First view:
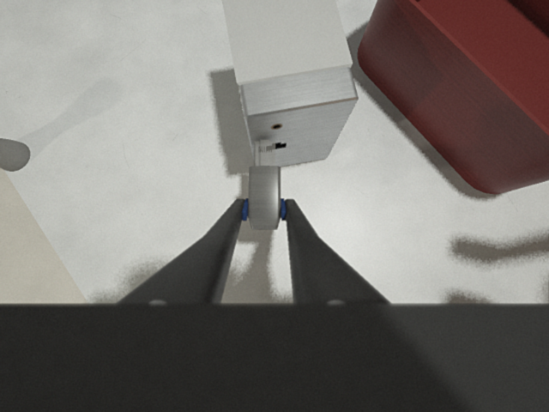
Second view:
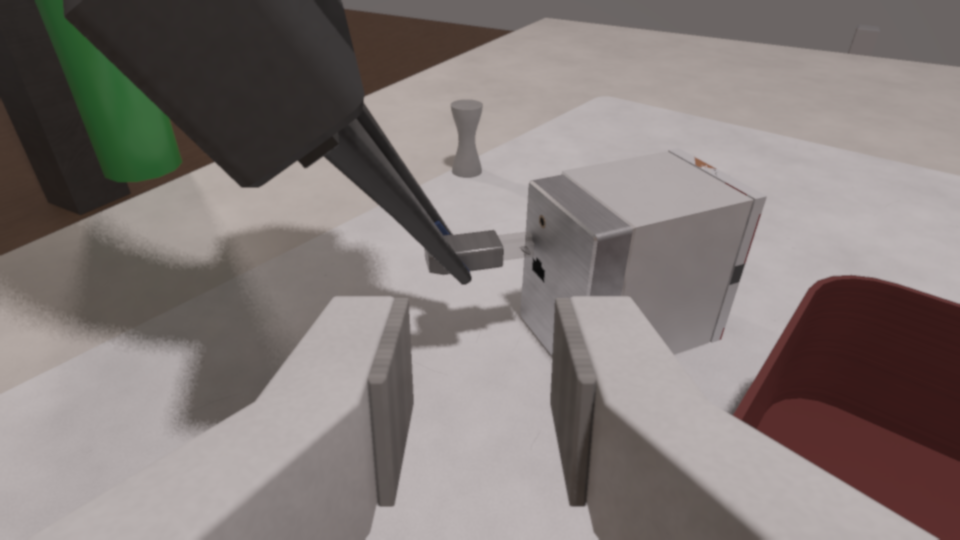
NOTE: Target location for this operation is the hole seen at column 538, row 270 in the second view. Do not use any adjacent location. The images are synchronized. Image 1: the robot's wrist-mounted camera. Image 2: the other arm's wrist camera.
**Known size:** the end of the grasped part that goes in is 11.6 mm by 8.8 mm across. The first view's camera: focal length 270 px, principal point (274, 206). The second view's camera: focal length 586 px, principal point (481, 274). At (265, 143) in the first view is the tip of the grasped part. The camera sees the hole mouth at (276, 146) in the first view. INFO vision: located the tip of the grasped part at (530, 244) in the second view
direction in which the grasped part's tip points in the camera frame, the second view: [0.97, -0.13, 0.19]
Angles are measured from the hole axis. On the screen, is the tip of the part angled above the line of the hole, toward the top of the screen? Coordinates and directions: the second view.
No
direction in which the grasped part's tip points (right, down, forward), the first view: [0.00, -0.98, 0.17]
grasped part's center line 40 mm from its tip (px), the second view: (444, 255)
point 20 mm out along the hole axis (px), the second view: (499, 279)
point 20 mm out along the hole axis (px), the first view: (282, 178)
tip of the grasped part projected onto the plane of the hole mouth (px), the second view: (532, 243)
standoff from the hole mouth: 1.2 mm
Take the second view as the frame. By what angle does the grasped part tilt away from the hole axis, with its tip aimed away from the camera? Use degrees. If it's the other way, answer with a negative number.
-9
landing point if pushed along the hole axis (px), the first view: (264, 141)
